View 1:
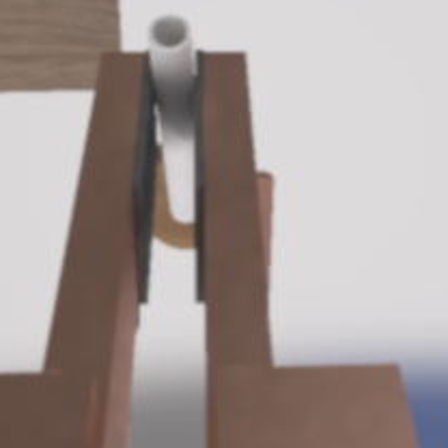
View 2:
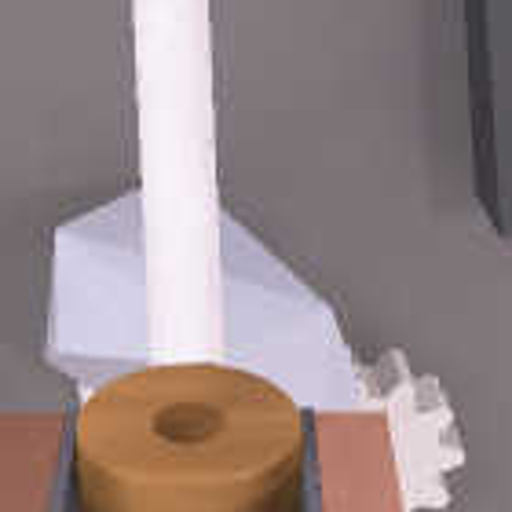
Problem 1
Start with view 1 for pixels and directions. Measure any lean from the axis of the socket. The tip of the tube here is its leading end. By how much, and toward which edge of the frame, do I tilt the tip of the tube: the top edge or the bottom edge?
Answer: 34° toward the top edge
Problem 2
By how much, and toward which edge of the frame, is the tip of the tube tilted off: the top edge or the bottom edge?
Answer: 34° toward the bottom edge
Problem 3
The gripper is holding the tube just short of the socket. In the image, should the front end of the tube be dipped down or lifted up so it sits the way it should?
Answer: up
